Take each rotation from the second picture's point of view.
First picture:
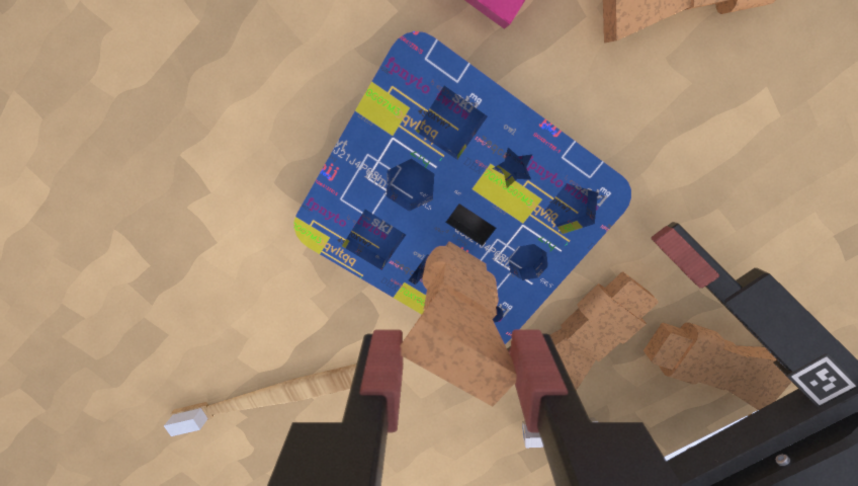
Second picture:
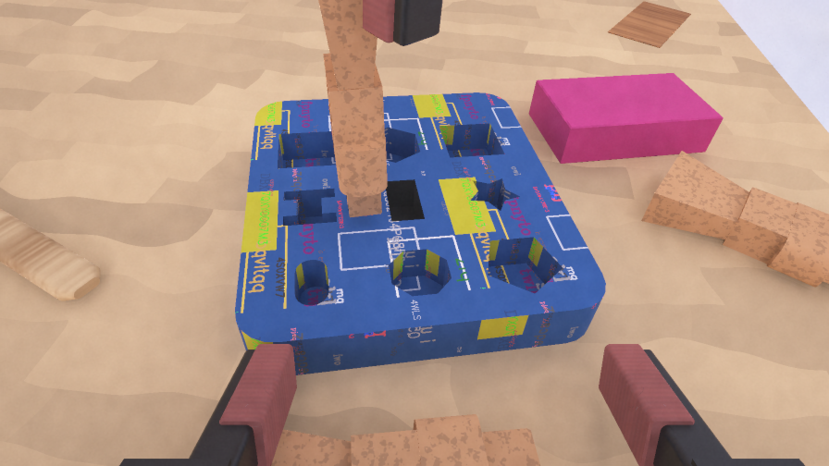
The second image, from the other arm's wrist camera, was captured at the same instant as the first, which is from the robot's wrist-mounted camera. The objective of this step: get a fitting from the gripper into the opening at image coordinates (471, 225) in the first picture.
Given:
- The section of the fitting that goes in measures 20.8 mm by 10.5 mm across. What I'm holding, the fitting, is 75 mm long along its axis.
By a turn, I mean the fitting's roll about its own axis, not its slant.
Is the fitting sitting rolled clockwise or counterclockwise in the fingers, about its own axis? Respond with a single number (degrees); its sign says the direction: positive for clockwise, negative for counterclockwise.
32
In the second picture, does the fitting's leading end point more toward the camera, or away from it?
Away
